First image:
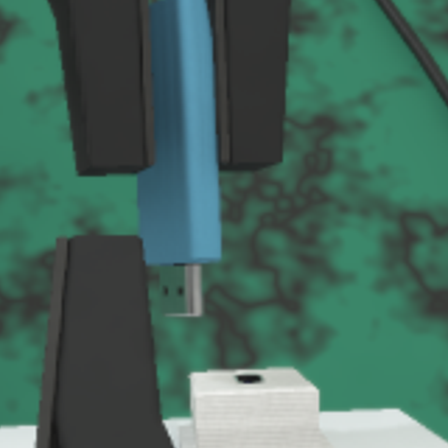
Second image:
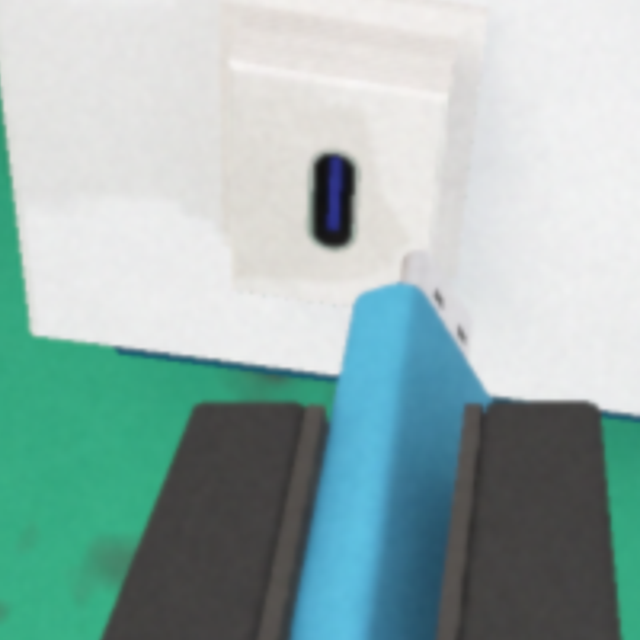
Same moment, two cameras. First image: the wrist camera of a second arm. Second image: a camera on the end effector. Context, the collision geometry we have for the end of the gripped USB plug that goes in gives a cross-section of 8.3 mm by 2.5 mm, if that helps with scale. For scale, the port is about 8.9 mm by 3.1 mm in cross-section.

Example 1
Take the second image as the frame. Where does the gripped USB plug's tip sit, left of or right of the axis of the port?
right

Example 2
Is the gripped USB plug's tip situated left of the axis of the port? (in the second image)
no

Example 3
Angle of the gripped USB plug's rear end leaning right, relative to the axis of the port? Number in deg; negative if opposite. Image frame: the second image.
0

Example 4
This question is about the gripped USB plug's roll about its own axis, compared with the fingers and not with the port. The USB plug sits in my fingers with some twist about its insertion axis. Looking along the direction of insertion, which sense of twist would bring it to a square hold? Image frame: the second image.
Clockwise

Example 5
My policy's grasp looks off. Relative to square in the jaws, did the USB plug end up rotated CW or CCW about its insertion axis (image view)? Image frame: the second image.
CCW

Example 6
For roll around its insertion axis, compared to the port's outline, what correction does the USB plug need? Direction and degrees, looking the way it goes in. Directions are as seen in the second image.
Clockwise 31°

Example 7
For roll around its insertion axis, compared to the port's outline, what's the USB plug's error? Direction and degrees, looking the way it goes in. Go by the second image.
Counterclockwise 31°

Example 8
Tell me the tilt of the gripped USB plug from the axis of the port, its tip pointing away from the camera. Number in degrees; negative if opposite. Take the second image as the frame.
-1

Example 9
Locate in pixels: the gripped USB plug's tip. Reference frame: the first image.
x=182, y=315

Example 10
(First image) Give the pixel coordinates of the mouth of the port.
x=249, y=379

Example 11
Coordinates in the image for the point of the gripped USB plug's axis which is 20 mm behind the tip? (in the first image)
x=175, y=165

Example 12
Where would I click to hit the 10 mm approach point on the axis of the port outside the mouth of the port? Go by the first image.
x=246, y=304

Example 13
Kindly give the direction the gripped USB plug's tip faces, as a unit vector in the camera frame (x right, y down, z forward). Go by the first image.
[0.04, 1.00, 0.04]

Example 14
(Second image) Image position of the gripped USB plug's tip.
x=438, y=290

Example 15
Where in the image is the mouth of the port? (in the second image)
x=333, y=201

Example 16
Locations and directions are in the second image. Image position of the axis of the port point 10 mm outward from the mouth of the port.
x=314, y=287

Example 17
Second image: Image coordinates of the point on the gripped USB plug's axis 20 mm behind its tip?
x=409, y=496

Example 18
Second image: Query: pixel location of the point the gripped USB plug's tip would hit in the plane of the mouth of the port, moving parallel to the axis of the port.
x=449, y=213

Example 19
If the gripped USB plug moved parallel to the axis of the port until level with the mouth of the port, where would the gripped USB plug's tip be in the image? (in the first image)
x=184, y=382

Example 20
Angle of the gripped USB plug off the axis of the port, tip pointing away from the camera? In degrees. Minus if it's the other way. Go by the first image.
-1
